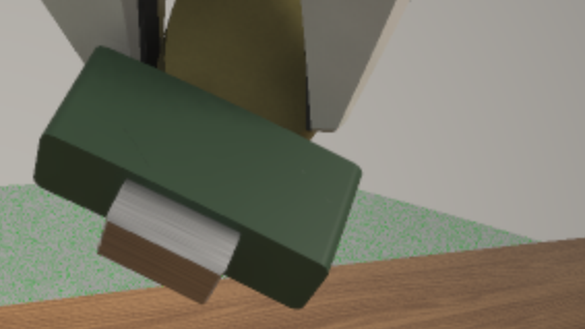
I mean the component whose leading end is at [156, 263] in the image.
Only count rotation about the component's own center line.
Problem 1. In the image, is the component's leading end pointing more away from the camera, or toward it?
Toward

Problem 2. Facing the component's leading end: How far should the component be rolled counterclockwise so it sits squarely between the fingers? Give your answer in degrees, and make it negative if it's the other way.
27.0
